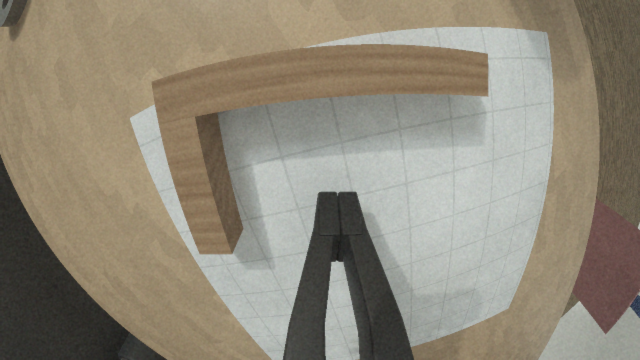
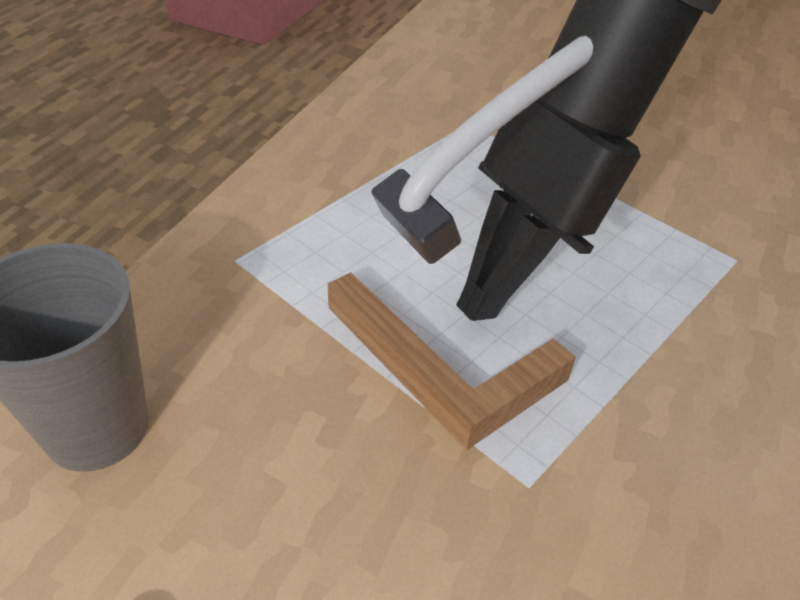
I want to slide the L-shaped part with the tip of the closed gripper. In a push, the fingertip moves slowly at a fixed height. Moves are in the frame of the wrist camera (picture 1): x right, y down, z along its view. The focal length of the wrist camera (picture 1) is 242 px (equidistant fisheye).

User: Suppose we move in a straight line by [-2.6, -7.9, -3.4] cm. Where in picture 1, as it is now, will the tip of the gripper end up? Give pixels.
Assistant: [275, 24]

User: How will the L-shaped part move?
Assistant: It slides, and turns counterclockwise by about 20° (seen from above).
